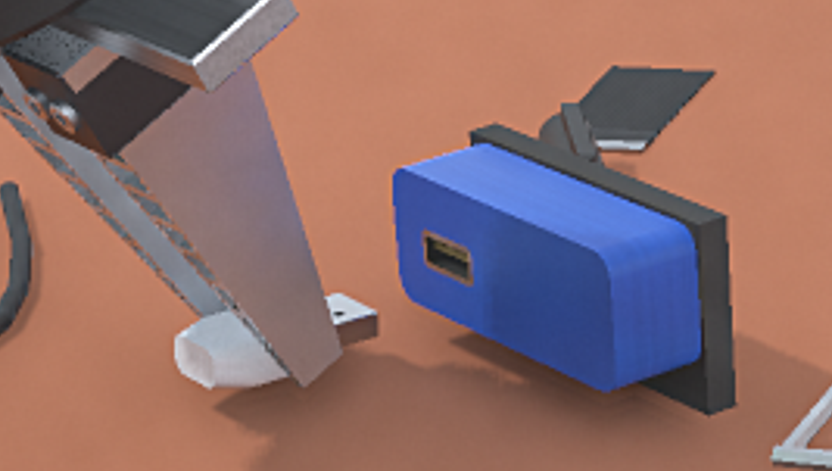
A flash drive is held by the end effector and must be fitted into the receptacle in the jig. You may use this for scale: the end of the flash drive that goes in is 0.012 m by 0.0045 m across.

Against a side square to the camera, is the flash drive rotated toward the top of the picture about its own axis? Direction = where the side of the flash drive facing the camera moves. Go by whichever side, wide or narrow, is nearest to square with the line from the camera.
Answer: No

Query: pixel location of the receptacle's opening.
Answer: [447, 257]

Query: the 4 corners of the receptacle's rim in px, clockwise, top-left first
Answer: [425, 235], [467, 253], [469, 280], [427, 261]

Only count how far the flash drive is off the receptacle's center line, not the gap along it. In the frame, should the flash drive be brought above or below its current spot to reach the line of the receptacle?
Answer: Above

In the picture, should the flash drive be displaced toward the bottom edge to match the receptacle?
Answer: No

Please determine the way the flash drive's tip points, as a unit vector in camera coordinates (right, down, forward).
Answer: [0.82, -0.26, 0.50]

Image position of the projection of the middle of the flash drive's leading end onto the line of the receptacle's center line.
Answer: [392, 275]

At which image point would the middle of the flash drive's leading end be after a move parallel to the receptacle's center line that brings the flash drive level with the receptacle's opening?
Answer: [414, 296]

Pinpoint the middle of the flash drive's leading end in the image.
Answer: [359, 314]

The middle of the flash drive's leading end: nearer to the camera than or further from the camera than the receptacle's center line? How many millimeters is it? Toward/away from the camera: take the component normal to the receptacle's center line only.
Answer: 14.3 mm further

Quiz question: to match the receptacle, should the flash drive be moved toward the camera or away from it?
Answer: Toward it

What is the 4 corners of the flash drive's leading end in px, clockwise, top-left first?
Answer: [339, 292], [378, 311], [380, 336], [340, 317]
